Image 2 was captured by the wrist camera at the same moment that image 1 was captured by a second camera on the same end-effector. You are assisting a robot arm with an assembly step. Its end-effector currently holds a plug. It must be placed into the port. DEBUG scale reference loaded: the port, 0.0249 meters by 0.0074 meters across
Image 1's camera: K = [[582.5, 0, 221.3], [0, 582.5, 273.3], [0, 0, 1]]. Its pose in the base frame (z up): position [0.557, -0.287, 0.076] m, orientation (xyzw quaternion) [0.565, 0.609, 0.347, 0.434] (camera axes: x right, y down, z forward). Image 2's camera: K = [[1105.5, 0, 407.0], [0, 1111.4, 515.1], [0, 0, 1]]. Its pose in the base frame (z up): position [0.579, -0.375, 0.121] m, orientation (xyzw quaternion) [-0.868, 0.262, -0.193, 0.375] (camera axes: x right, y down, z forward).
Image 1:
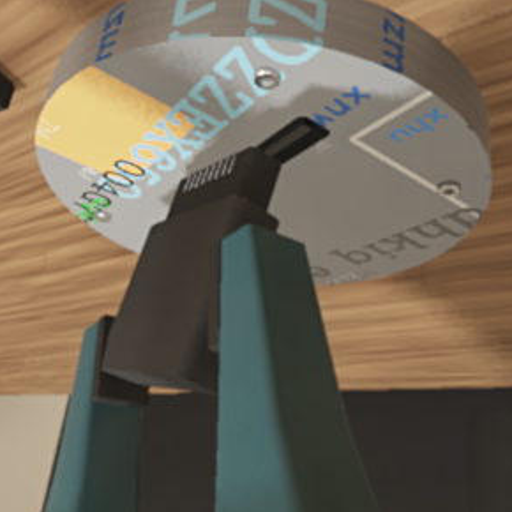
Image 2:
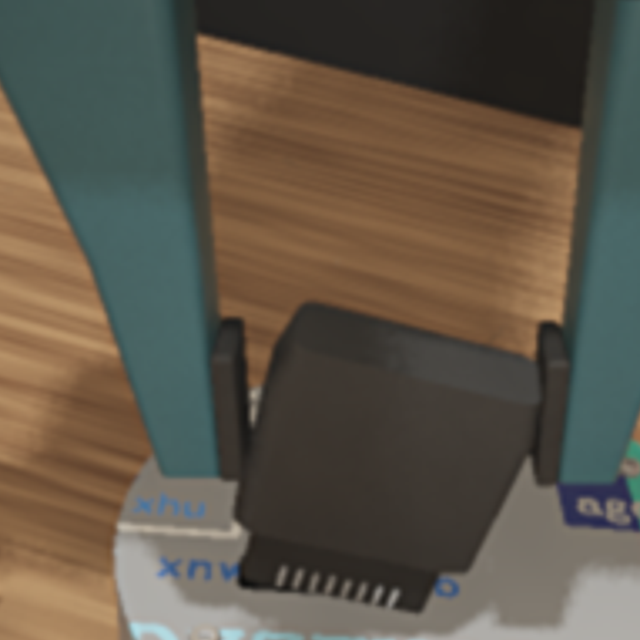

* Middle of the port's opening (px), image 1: [273, 153]
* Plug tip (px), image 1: [227, 173]
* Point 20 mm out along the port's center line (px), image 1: [261, 247]
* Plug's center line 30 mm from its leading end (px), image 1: [172, 330]
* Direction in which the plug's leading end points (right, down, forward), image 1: [0.30, -0.90, 0.31]
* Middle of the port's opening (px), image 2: [326, 576]
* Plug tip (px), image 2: [335, 578]
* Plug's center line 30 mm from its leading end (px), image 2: [398, 411]
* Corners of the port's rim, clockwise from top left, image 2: [239, 552], [411, 565], [414, 601], [235, 589]
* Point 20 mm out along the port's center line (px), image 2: [340, 466]
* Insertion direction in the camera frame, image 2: [-0.14, 0.75, 0.64]
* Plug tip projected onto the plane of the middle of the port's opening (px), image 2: [329, 623]
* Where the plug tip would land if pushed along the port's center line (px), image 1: [233, 133]
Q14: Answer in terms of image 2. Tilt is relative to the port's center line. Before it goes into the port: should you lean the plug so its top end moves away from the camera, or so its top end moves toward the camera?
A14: away
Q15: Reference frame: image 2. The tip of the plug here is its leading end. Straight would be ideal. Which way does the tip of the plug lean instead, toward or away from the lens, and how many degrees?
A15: Away from the lens, 5°
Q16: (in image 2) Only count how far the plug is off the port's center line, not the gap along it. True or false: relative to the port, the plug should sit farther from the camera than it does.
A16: True
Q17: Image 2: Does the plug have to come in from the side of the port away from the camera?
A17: No
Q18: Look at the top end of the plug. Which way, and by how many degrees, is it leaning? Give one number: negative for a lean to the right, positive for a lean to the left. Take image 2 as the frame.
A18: -9°
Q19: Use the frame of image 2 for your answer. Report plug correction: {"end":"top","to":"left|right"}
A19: {"end":"top","to":"left"}
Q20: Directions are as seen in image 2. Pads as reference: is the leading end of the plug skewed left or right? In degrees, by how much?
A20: Left, 15 degrees
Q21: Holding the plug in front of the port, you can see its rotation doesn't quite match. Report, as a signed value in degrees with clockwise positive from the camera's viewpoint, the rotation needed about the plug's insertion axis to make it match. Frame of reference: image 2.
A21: -2 degrees
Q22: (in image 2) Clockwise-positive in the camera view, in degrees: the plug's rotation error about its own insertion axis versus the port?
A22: 2°
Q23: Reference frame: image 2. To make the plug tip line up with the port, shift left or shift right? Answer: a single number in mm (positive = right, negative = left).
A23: -1.2
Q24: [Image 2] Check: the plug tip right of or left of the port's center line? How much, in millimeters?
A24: Right, 1.2 mm
